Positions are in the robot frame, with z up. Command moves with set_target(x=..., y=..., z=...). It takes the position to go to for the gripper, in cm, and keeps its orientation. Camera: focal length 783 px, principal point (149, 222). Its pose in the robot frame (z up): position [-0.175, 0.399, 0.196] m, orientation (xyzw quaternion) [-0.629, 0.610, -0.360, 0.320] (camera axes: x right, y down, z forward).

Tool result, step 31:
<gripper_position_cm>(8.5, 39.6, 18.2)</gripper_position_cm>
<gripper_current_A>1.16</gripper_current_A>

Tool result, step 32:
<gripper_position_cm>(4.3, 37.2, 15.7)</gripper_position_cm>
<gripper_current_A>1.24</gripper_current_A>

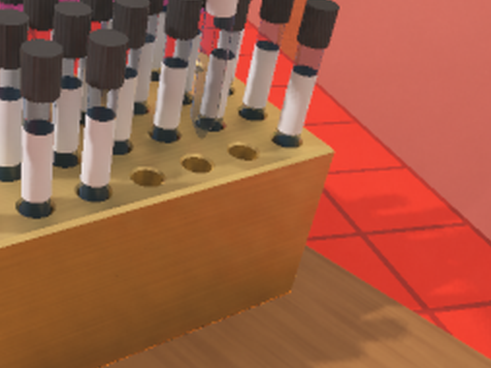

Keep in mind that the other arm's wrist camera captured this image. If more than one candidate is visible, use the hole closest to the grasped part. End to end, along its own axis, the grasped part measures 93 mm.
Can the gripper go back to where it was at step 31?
set_target(x=8.5, y=39.6, z=18.2)
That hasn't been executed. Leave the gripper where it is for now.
set_target(x=4.3, y=37.2, z=15.7)
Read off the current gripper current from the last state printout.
1.24 A
